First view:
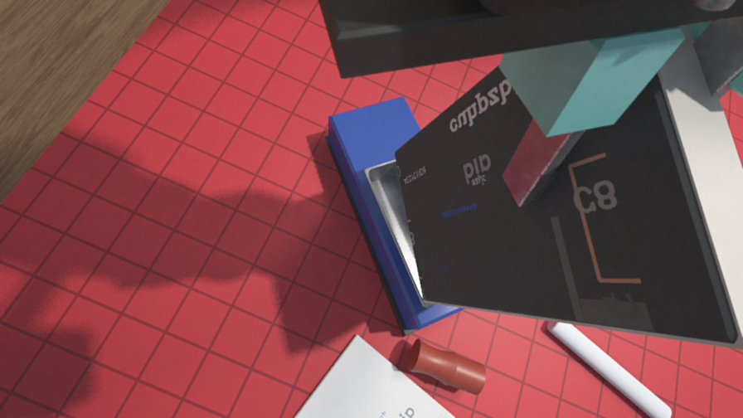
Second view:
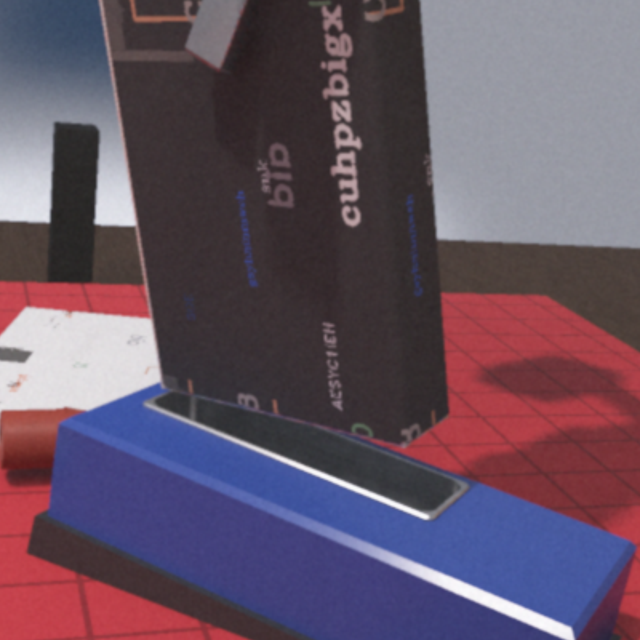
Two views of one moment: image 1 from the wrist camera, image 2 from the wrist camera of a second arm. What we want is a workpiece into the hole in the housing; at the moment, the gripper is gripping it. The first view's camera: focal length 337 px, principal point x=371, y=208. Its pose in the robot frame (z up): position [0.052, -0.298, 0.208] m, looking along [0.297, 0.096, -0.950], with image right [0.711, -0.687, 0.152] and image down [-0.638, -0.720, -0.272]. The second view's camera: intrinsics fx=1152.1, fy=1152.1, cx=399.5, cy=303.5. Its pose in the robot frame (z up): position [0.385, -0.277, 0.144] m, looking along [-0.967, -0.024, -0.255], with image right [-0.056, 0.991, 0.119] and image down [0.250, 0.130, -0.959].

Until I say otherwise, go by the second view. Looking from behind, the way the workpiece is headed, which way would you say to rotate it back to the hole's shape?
Counterclockwise.
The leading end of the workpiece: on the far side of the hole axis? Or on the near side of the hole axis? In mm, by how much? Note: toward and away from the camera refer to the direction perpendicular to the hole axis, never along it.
near side, 2 mm
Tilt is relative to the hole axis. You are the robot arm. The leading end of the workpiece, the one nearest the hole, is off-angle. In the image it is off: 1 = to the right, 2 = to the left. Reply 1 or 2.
1
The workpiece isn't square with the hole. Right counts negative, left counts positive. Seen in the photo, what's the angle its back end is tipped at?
16°
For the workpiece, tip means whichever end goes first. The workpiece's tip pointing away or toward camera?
away
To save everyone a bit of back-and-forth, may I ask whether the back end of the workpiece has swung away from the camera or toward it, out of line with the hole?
Toward
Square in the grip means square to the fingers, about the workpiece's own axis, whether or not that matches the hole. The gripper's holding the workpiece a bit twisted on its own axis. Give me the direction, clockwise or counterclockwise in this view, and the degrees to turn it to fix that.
Counterclockwise, 2°
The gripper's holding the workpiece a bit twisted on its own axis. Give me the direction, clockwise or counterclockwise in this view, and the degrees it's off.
Clockwise, 2°
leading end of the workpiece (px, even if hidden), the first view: x=423, y=221
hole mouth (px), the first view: x=412, y=227
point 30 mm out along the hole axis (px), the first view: x=427, y=207
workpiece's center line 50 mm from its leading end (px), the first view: x=488, y=202
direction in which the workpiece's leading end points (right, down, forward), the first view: [-0.34, 0.18, 0.92]
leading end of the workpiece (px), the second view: x=299, y=402
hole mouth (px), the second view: x=303, y=442
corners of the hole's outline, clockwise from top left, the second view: x=147, y=402, x=197, y=381, x=465, y=484, x=429, y=515
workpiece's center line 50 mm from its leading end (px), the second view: x=275, y=204
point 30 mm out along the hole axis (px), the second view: x=324, y=330
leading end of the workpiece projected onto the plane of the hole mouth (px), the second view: x=291, y=443
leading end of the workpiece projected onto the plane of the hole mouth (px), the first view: x=418, y=228
